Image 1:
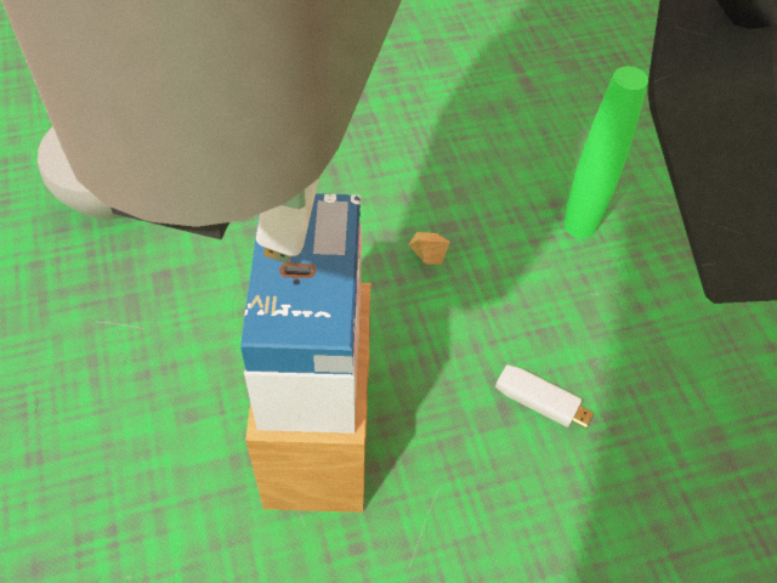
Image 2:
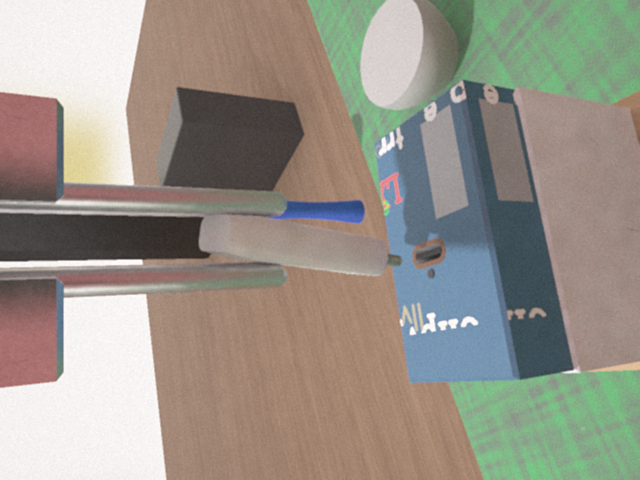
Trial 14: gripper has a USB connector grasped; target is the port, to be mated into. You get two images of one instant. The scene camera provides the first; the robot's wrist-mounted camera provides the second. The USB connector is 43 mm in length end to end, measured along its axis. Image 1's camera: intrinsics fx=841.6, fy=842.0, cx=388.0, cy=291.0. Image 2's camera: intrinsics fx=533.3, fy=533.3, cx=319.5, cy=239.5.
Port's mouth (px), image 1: [297, 270]
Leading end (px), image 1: [276, 257]
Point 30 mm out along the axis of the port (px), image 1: [291, 208]
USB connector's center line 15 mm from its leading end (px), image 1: [283, 224]
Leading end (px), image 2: [389, 260]
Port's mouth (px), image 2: [428, 253]
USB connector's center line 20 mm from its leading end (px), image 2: [318, 249]
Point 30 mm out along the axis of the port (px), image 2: [306, 255]
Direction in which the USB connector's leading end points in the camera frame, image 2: [0.78, 0.13, 0.61]
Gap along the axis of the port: 6.4 mm
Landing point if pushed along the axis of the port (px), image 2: [412, 260]
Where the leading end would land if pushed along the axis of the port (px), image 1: [278, 270]
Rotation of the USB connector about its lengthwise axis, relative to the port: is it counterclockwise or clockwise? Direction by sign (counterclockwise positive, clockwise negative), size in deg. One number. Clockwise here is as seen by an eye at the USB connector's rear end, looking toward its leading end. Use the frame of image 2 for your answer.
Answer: -14
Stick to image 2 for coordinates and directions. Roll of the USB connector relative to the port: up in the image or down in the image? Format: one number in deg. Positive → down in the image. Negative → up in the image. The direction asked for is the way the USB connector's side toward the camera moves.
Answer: 14
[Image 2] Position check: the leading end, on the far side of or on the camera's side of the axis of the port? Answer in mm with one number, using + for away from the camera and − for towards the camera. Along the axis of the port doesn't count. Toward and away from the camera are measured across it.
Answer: 5.8
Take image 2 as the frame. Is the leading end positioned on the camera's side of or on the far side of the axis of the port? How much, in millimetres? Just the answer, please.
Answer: 5.8 mm to the far side
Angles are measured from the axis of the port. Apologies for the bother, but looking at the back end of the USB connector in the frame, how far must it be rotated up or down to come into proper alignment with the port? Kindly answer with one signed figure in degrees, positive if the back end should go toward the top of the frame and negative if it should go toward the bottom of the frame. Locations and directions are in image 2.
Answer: -7°
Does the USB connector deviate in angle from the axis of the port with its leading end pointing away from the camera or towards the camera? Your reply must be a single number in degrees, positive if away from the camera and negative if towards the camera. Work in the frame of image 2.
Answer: 10
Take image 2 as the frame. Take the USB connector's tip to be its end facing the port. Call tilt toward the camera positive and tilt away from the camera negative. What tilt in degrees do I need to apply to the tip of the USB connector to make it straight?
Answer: +10°
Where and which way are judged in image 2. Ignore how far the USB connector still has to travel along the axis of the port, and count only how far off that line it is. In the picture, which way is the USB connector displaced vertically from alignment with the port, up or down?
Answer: Down
